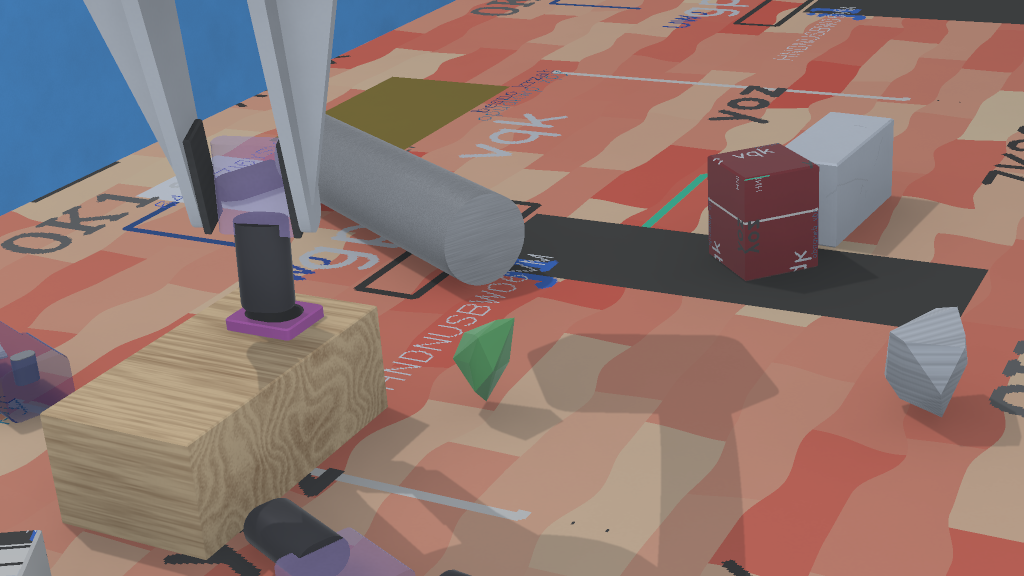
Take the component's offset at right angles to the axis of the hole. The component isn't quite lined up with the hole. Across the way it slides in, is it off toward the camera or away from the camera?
toward
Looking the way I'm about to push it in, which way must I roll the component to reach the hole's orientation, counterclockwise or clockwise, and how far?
Clockwise, 18°.
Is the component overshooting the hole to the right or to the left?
left
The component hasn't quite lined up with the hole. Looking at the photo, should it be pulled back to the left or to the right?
It should be pulled back to the right.
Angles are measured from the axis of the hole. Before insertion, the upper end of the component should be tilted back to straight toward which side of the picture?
Left
